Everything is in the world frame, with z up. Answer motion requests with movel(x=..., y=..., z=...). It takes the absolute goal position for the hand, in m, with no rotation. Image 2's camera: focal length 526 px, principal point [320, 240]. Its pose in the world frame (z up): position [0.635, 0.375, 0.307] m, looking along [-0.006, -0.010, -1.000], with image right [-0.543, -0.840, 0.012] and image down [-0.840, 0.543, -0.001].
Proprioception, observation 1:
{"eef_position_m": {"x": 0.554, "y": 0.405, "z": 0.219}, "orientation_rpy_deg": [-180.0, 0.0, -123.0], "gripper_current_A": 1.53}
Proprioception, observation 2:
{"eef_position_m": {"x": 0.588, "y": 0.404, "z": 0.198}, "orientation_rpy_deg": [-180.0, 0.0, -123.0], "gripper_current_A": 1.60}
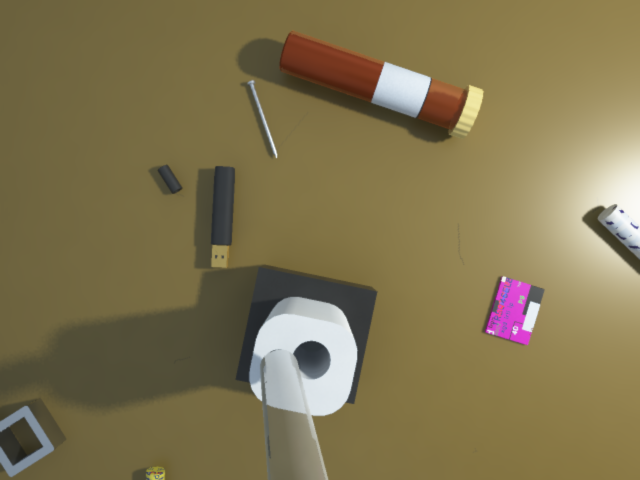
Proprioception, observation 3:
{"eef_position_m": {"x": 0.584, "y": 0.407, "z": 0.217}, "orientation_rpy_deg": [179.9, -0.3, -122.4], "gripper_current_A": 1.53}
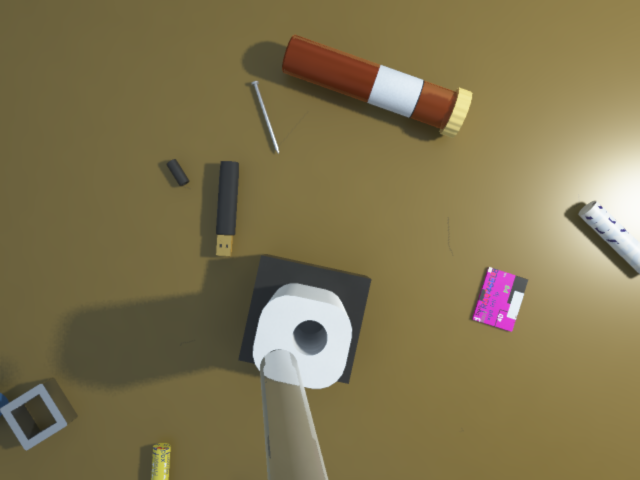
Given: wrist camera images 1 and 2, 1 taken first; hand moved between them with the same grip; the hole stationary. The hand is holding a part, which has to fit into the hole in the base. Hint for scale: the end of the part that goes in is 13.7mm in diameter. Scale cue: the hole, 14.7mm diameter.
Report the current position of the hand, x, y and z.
{"x": 0.584, "y": 0.407, "z": 0.217}
